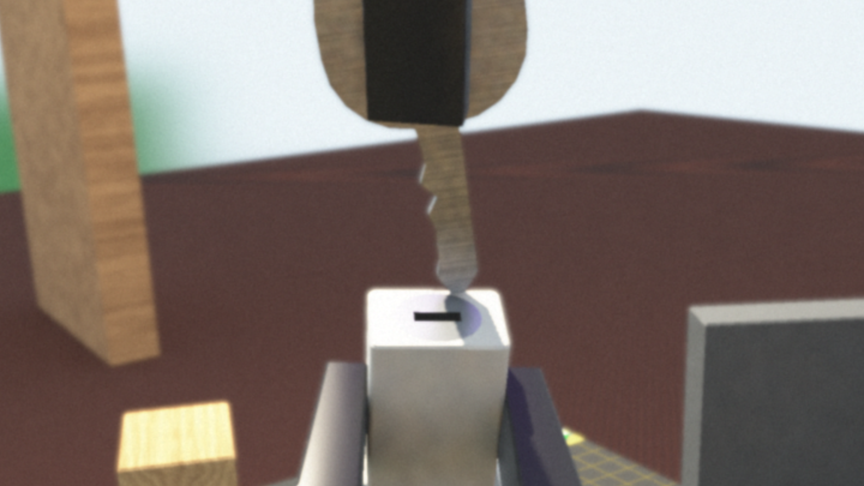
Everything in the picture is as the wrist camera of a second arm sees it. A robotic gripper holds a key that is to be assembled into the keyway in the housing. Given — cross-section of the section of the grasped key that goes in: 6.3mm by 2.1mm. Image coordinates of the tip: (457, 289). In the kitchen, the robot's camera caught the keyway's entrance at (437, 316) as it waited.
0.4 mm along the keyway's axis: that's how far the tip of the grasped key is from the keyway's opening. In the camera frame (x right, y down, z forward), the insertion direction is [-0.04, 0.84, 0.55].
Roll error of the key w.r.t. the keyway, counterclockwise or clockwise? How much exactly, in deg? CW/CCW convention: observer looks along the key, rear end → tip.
clockwise, 2°

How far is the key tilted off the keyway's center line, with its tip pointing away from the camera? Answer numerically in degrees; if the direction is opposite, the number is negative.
-4

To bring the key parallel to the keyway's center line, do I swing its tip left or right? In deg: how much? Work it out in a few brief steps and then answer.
Tip at (457, 289)
20 mm back along its center line: (439, 157)
If it were straight, that would be at (467, 160)
The difference has a component of 28.4 px left
At about 7.53 px/mm, that's 28.4 / 7.53 = 3.8 mm
Its rear end leans asin(3.8 / 20) = 11° that way, so its tip points right
Final answer: left, 11°

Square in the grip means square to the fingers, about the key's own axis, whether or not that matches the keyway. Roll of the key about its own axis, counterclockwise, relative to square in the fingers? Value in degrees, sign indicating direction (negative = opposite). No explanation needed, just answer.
12

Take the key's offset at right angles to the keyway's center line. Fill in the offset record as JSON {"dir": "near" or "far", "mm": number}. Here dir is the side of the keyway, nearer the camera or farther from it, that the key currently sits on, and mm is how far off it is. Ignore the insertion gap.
{"dir": "far", "mm": 6.8}

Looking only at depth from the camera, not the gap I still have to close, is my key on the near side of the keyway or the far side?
It's on the far side.
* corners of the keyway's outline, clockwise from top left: (412, 311), (460, 312), (461, 321), (413, 321)
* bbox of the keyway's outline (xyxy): [412, 311, 461, 321]
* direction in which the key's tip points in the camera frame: [0.15, 0.87, 0.47]
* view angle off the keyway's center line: 57°
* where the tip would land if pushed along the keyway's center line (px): (457, 292)
